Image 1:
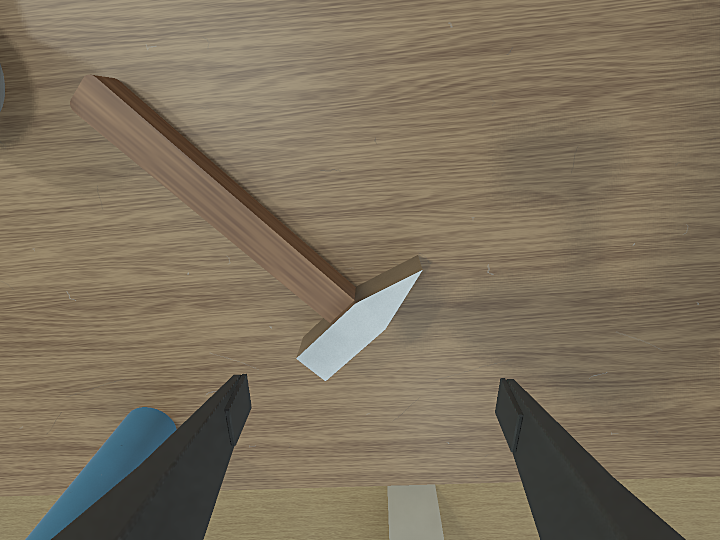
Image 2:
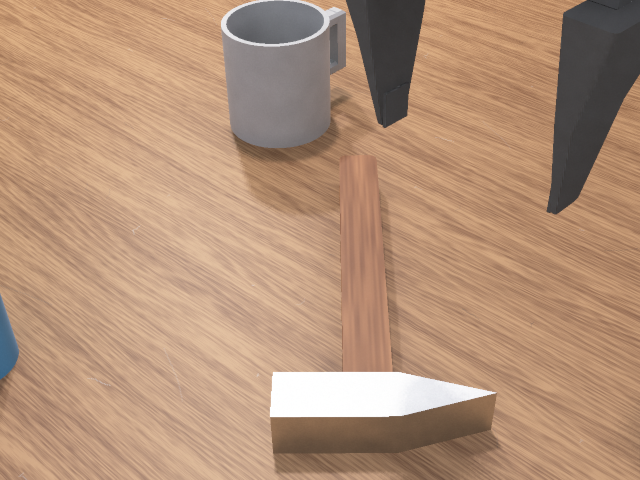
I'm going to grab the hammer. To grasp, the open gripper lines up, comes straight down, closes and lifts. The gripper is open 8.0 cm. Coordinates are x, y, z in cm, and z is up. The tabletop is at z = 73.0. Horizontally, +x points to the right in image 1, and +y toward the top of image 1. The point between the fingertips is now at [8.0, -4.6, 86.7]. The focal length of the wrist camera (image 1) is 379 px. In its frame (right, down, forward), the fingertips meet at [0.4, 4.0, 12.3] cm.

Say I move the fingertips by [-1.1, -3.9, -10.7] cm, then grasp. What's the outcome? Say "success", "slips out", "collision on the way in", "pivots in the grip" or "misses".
misses

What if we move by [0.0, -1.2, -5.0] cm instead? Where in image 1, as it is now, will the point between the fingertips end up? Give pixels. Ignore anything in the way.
[372, 339]

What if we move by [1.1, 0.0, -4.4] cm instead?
[398, 323]

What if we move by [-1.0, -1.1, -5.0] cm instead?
[349, 338]

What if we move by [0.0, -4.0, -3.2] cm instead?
[371, 415]
